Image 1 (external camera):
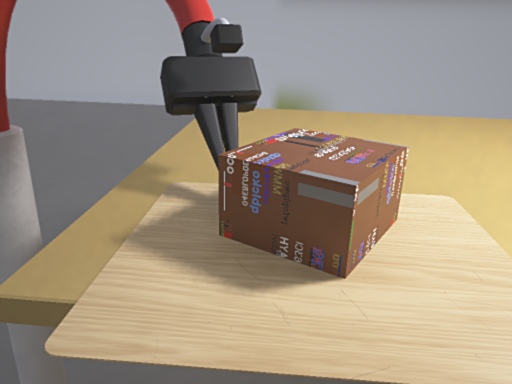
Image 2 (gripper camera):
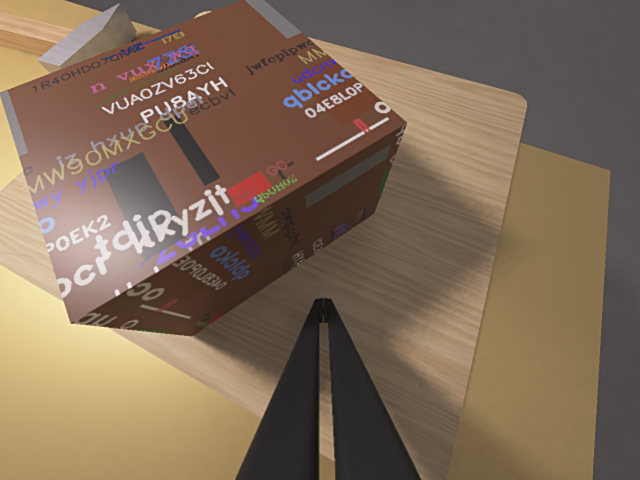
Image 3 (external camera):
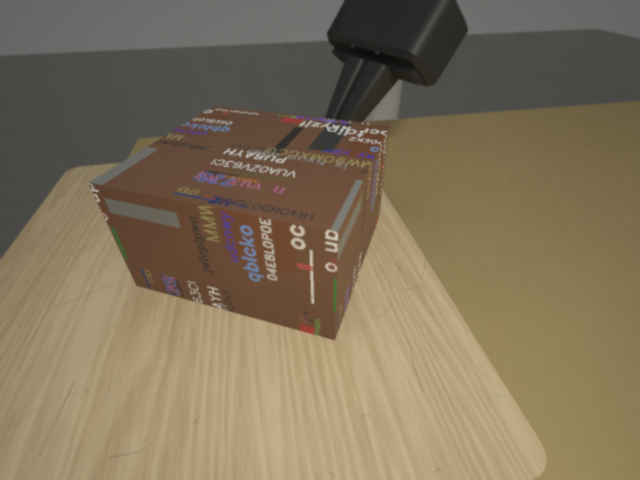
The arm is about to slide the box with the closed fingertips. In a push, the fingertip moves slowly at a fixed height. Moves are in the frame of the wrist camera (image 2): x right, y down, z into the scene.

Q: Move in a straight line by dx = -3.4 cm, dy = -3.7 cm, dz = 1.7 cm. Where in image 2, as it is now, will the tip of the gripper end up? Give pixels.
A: [274, 242]

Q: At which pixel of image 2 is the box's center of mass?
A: [224, 165]

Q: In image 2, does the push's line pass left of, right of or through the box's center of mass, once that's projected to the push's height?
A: Through it

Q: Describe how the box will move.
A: It slides along with almost no turn.
